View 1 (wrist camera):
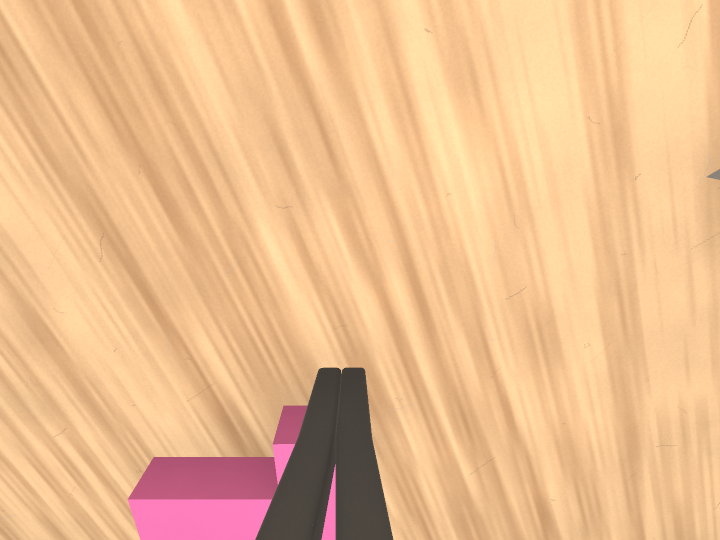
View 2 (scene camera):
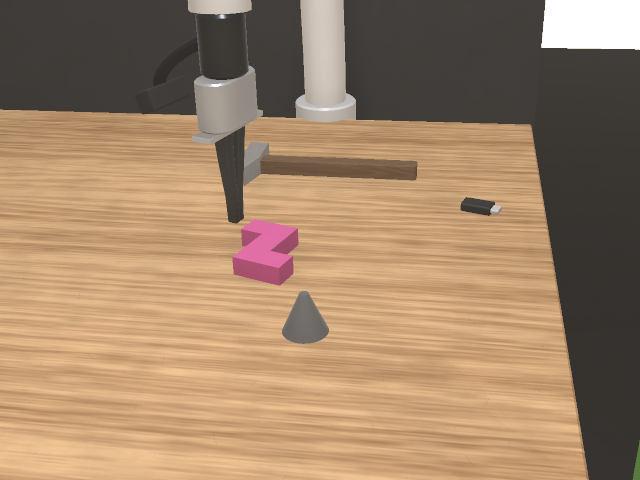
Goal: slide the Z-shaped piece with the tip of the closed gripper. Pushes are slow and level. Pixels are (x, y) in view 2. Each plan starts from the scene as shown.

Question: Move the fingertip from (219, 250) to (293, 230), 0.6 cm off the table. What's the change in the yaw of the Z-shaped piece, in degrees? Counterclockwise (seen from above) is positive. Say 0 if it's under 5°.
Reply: -56

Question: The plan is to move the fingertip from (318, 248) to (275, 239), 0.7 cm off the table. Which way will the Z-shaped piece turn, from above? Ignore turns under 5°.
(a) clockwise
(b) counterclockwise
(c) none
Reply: b

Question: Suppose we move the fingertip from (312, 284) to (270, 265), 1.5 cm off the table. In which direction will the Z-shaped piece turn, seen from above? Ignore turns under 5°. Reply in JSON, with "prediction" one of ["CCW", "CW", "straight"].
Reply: {"prediction": "CW"}
